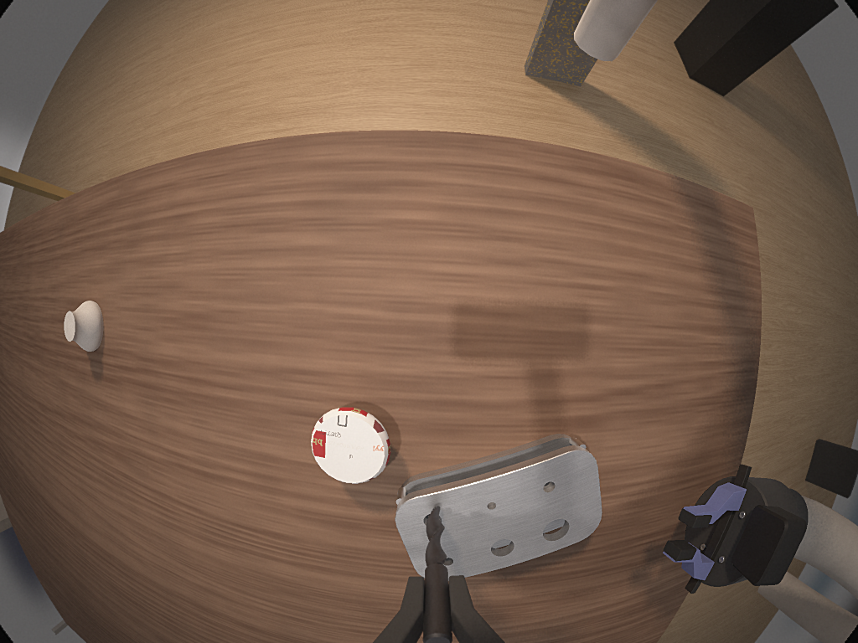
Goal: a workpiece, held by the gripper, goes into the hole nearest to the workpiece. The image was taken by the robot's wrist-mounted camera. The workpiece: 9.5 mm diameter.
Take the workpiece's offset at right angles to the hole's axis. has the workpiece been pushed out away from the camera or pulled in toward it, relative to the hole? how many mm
pulled in toward the camera, 9 mm
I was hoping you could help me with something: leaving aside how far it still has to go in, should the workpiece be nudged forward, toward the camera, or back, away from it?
back
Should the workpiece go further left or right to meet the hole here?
left
